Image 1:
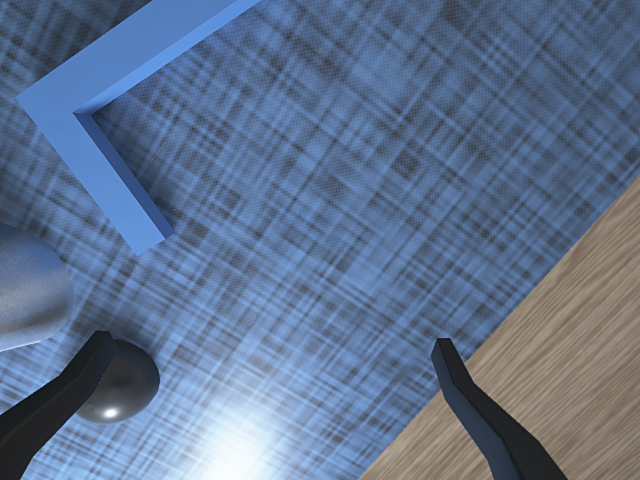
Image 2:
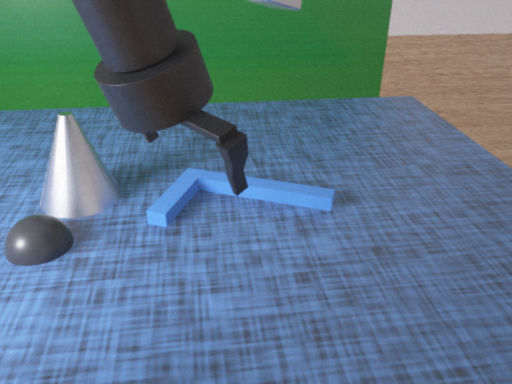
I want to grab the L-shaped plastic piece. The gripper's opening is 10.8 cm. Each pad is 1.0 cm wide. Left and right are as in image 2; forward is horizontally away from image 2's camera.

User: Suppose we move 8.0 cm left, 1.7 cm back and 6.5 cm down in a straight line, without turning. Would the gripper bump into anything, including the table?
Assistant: No.
